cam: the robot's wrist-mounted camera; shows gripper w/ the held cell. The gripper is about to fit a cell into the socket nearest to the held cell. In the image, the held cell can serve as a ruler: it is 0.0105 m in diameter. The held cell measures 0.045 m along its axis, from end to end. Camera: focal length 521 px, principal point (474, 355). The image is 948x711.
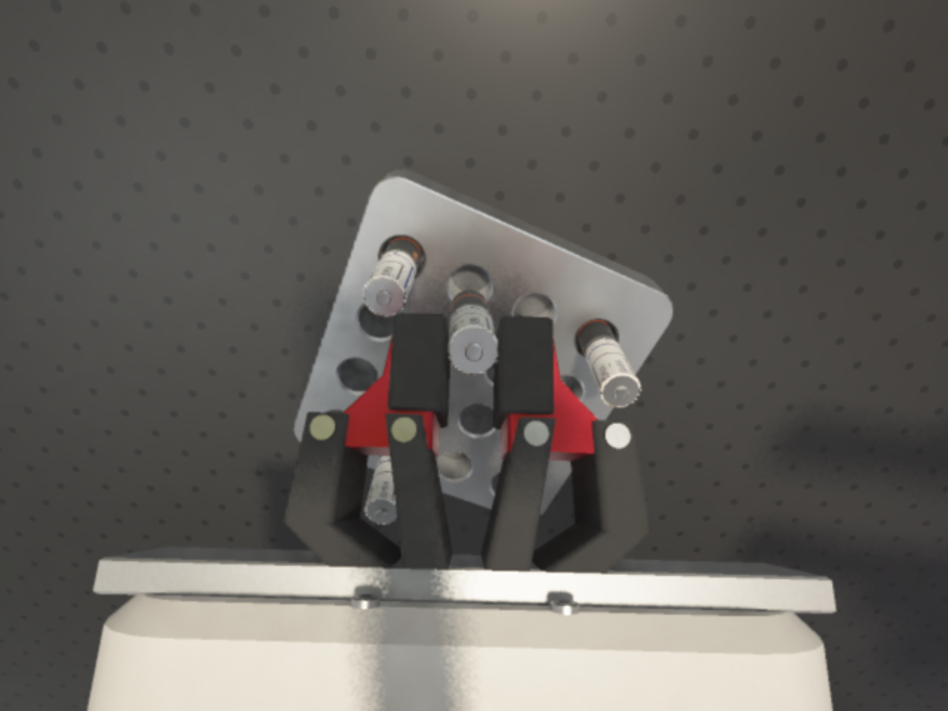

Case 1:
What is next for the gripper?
Swing the cell's rear end 11° away from the camera, pivoting on its leading end. Move the cell 1.6 mm toward the camera. Then push it straight in.
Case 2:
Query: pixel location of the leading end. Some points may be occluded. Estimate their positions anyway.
(469, 307)
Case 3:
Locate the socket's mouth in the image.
(469, 286)
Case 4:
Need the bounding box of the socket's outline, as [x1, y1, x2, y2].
[448, 266, 491, 306]
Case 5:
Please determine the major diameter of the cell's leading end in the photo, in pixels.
36 px
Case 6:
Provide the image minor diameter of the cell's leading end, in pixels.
35 px
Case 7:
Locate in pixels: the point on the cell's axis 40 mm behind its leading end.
(473, 345)
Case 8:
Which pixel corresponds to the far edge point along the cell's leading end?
(468, 325)
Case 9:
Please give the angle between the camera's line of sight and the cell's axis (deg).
11°
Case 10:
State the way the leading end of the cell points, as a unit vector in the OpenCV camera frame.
[-0.03, -0.28, 0.96]
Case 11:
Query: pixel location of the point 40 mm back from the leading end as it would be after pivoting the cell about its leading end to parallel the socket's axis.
(465, 378)
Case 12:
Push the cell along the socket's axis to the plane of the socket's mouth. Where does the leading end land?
(470, 291)
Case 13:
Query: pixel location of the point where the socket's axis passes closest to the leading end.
(469, 302)
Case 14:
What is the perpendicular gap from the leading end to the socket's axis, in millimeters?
1.6 mm
